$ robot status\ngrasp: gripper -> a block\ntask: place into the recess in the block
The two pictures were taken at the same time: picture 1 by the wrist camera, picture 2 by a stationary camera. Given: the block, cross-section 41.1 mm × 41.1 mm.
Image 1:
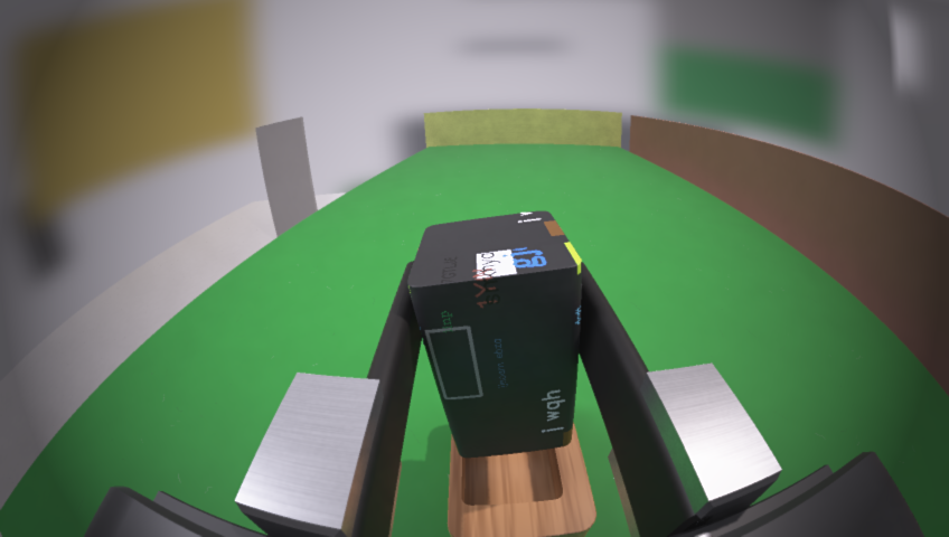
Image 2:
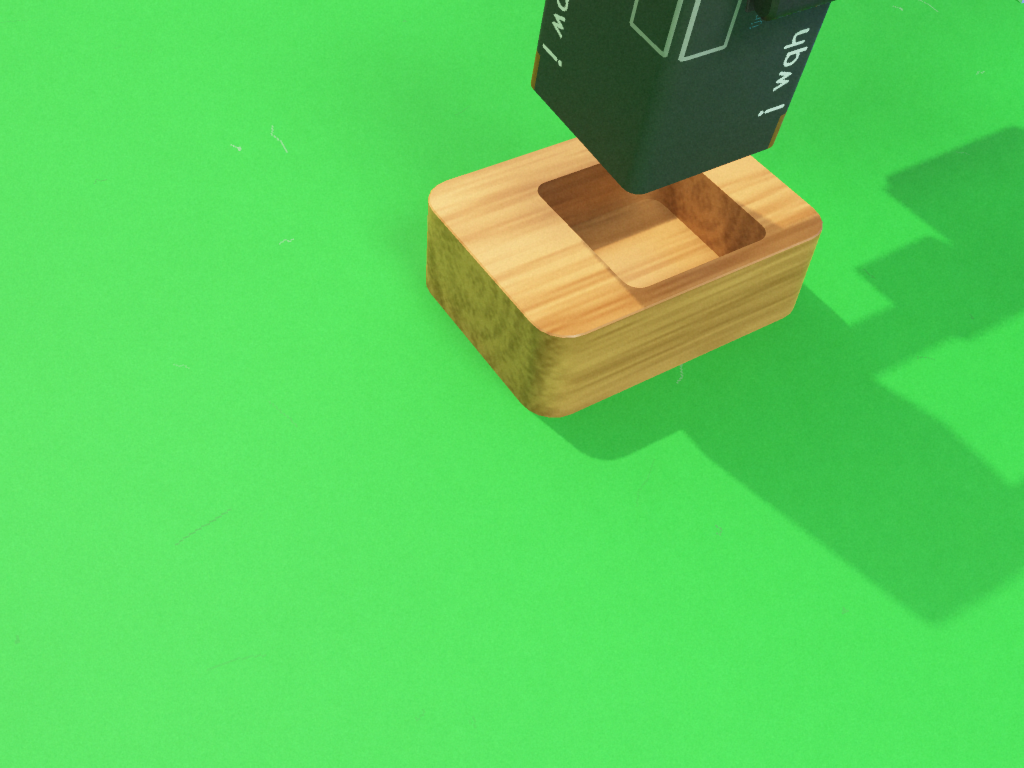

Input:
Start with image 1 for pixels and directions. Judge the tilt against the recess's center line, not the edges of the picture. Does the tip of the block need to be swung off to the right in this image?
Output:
No.
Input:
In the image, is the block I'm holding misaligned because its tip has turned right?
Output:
Yes
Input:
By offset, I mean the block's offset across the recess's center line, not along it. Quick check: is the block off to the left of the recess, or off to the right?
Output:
It's off to the left.
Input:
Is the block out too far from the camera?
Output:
Yes
